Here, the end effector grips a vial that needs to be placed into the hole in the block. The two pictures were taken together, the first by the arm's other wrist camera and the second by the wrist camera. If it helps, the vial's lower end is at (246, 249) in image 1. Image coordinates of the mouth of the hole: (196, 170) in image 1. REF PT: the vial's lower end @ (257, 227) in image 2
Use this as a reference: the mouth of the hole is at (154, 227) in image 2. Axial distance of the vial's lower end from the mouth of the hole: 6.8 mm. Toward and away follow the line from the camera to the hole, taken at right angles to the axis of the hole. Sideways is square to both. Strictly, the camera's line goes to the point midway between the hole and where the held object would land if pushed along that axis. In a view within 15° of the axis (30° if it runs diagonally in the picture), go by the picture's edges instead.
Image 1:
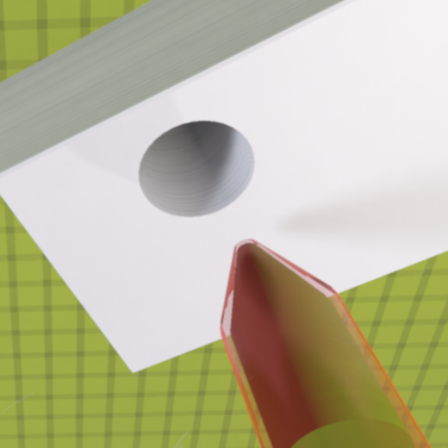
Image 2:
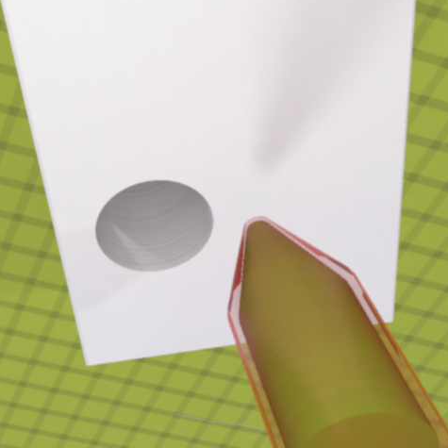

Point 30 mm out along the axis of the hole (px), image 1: (237, 264)
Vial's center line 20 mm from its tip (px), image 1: (279, 317)
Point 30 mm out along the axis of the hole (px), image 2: (184, 339)
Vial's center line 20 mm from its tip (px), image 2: (292, 302)
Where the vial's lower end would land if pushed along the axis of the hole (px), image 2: (247, 205)
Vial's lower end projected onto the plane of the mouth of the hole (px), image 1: (237, 229)
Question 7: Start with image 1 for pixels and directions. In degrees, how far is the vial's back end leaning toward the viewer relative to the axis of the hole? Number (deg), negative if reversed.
0
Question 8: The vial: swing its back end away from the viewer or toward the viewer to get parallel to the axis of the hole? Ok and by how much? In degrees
0 deg
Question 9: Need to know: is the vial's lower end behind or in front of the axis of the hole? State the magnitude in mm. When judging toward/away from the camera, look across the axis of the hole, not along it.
Behind, 19.6 mm
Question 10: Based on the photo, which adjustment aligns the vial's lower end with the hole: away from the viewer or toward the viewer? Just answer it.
Toward
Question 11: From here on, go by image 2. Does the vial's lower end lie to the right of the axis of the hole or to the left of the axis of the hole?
Right
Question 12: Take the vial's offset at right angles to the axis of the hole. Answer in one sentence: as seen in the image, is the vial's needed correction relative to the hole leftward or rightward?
Its needed correction is leftward.
